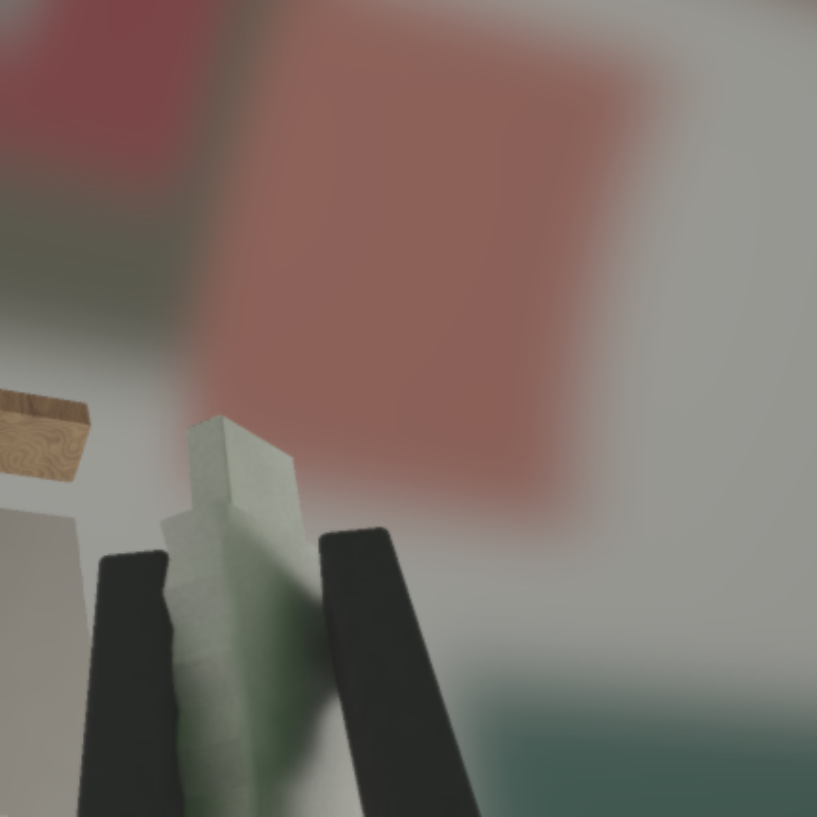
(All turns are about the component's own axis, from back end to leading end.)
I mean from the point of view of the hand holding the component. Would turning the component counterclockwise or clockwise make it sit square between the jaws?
Clockwise
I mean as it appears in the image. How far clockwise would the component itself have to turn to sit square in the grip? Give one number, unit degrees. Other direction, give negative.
+31.0
